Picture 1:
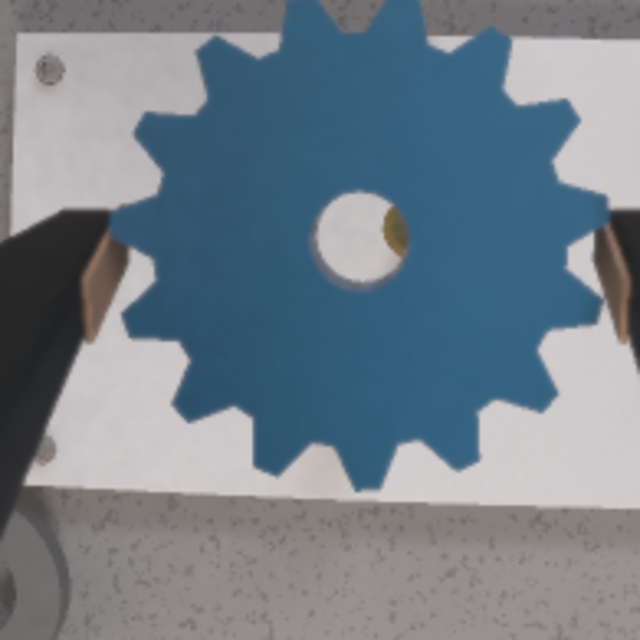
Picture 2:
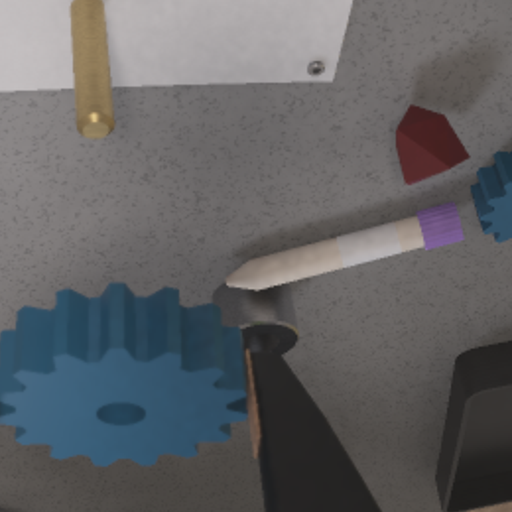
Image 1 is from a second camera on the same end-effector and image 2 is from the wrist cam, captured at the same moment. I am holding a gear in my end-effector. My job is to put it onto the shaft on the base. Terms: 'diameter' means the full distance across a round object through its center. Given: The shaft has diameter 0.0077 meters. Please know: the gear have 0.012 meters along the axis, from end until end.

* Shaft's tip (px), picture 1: [414, 228]
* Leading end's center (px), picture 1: [362, 236]
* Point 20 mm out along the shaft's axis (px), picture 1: [402, 227]
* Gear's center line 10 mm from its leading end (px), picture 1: [360, 241]
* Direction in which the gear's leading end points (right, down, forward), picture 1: [0.00, -0.05, 1.00]
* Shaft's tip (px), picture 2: [96, 130]
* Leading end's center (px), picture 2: [121, 352]
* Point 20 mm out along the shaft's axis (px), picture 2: [102, 211]
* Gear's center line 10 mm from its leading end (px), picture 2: [121, 404]
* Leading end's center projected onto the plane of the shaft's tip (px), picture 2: [103, 127]
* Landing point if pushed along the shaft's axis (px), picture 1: [402, 236]

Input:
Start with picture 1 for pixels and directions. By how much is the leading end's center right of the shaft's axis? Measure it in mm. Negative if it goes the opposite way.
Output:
-1.4

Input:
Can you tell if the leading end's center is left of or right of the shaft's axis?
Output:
Left

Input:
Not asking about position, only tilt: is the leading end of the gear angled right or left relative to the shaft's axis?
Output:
Left

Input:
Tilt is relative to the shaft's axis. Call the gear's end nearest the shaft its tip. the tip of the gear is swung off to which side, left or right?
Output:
left

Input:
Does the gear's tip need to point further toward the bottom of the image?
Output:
Yes

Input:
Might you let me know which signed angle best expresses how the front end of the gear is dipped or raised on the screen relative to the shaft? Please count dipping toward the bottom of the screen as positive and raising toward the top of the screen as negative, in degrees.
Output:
-2°

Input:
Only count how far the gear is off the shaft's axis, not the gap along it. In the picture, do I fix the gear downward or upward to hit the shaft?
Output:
Fix it upward in the picture.

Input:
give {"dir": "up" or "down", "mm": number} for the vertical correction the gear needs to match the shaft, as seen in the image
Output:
{"dir": "up", "mm": 1.0}
